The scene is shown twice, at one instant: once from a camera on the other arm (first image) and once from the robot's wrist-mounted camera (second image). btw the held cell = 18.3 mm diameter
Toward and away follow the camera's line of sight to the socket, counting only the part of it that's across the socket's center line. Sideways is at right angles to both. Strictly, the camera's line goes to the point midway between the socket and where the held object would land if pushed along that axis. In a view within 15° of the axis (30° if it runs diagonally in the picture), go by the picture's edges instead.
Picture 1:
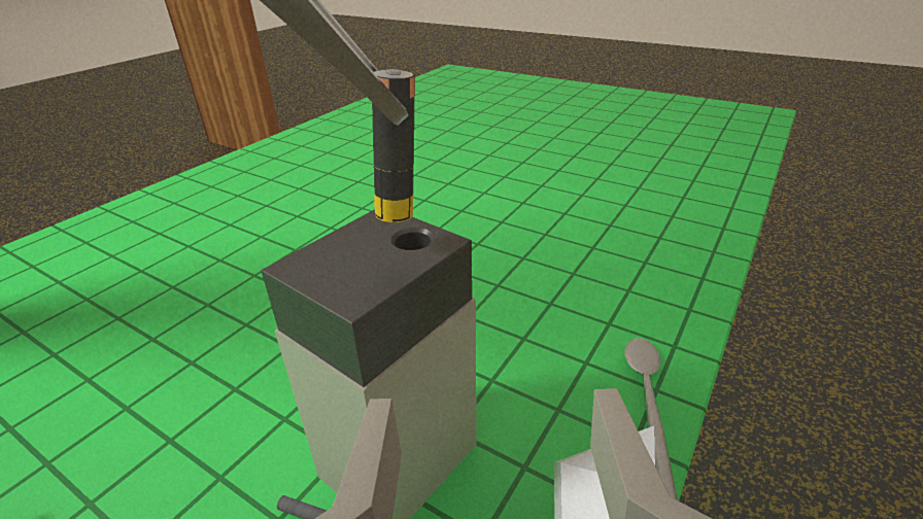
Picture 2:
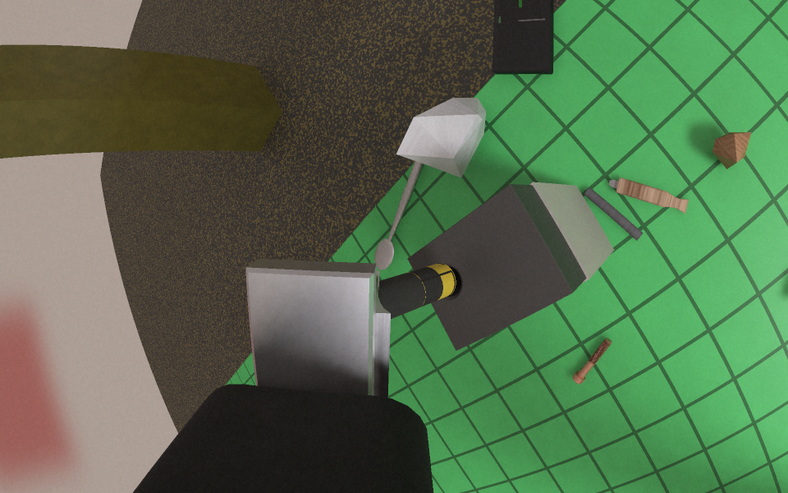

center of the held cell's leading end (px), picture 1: (394, 214)
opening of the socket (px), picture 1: (412, 238)
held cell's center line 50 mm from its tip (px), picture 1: (393, 110)
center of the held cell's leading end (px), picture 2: (442, 279)
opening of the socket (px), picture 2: (445, 281)
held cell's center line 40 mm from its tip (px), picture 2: (389, 298)
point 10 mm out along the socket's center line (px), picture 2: (436, 285)
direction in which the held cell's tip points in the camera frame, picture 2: [0.69, -0.15, 0.70]
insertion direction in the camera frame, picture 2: [0.62, -0.12, 0.77]
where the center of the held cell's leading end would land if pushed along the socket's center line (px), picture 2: (459, 273)
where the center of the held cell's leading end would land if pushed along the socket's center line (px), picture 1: (397, 247)
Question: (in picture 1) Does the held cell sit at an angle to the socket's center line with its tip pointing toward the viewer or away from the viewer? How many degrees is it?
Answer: toward, 3 deg
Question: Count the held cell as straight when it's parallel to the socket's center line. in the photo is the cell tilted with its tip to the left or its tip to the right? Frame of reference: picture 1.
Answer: left
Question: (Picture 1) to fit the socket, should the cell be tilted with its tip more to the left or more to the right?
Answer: right
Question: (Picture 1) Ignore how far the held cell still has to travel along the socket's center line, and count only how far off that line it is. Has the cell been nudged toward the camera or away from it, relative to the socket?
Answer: Toward it
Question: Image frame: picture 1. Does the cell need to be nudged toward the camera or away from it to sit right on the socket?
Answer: Away from it
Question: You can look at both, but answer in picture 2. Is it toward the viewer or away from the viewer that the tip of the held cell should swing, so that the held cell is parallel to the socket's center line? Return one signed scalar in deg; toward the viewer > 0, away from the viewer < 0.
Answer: -6
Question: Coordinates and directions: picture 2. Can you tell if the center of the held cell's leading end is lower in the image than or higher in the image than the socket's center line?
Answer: higher
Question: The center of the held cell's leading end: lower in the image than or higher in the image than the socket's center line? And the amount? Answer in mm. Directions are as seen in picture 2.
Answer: higher, 1.8 mm
